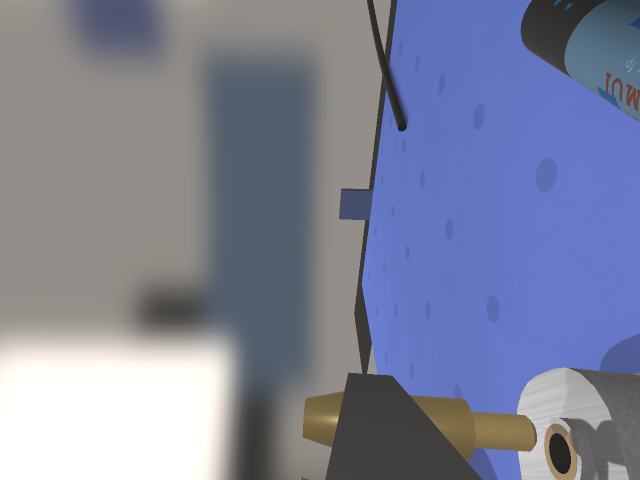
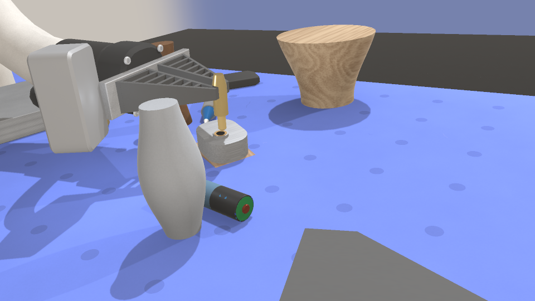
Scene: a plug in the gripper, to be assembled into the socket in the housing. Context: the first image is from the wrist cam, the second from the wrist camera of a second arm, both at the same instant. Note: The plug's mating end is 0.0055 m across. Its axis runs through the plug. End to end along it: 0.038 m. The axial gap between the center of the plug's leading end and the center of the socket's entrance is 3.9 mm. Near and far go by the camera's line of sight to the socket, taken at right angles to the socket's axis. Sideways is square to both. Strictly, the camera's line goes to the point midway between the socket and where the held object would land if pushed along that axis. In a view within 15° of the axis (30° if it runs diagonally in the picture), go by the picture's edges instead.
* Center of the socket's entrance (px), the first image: (559, 453)
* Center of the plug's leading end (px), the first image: (531, 433)
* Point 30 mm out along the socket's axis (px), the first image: (374, 432)
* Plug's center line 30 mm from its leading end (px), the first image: (350, 420)
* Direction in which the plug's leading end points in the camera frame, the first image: [1.00, 0.06, -0.03]
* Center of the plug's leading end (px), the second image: (222, 129)
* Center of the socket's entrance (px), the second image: (220, 133)
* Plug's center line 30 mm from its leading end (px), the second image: (219, 86)
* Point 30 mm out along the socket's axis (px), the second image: (216, 91)
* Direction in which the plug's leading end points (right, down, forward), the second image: [0.02, 0.89, 0.46]
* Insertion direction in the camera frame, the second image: [0.03, 0.87, 0.50]
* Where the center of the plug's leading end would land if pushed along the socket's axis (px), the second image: (222, 134)
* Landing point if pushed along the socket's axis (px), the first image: (554, 436)
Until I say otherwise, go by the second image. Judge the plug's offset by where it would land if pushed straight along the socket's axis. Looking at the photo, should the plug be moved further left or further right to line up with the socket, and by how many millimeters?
Further left, 1.5 mm
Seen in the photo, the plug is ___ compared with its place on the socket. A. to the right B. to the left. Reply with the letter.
A
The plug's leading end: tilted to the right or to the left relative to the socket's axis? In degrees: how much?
Left, 1°
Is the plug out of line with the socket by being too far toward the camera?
Yes
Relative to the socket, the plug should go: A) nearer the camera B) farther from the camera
B
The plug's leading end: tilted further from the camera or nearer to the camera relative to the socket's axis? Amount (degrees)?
Nearer, 3°
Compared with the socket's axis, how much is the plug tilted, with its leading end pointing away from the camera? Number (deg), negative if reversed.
-3
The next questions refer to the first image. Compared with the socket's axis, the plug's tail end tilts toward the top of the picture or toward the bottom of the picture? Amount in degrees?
Down, 2°
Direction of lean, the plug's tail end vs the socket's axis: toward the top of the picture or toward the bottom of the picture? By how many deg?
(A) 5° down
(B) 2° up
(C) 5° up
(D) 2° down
D
